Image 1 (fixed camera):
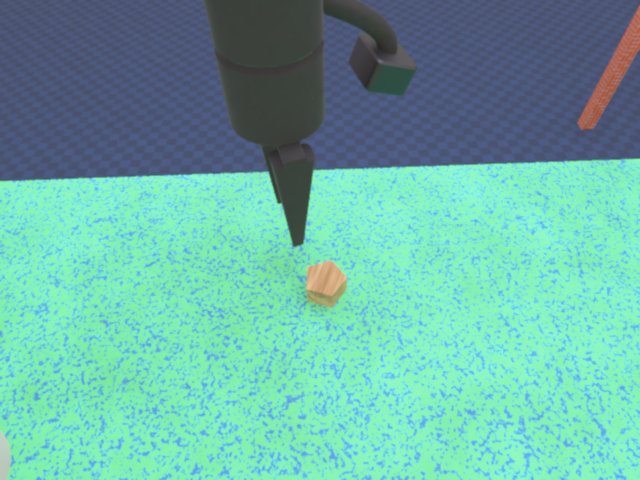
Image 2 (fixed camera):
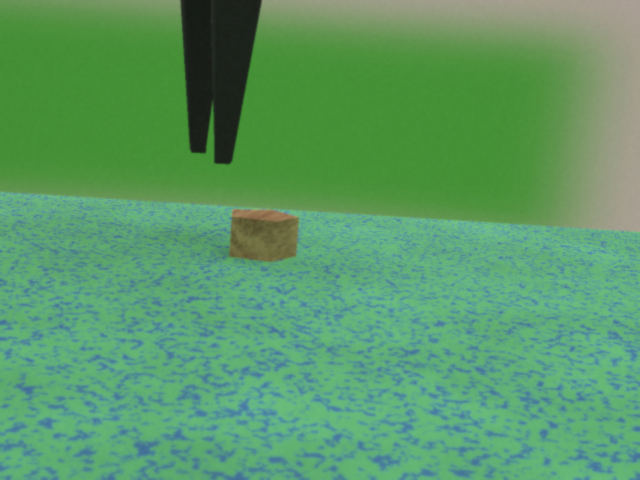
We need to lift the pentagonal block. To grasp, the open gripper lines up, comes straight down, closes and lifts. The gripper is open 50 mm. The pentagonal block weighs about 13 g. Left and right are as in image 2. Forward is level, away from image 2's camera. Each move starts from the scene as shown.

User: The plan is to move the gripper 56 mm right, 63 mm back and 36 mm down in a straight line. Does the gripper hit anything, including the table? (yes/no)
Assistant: yes

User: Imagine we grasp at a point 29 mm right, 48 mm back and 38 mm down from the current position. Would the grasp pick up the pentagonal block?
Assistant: Yes

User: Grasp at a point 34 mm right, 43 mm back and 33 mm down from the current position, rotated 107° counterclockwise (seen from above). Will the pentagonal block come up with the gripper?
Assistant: Yes.

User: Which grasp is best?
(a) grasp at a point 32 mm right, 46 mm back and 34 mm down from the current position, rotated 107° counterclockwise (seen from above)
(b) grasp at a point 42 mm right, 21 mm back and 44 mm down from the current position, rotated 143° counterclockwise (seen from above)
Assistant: (a)

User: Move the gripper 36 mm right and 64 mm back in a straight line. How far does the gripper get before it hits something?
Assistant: All the way

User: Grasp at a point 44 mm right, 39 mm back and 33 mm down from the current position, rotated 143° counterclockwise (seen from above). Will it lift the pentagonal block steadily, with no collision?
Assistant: Yes.
